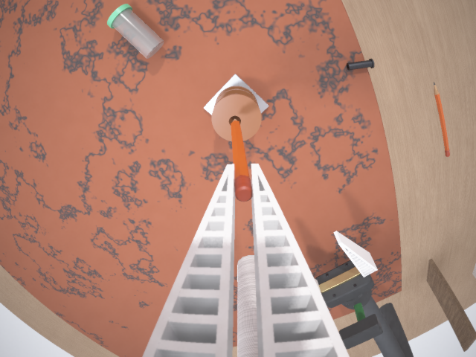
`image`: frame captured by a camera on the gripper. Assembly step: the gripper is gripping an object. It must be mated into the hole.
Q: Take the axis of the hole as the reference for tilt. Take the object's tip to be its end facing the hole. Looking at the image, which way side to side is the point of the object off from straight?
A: Left

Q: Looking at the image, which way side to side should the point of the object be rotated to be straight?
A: Right

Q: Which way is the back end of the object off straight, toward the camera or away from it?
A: Toward the camera, by 2°.

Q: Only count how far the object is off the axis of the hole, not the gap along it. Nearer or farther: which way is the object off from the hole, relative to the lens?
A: Nearer

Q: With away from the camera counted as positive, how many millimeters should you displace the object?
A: 6.5 mm
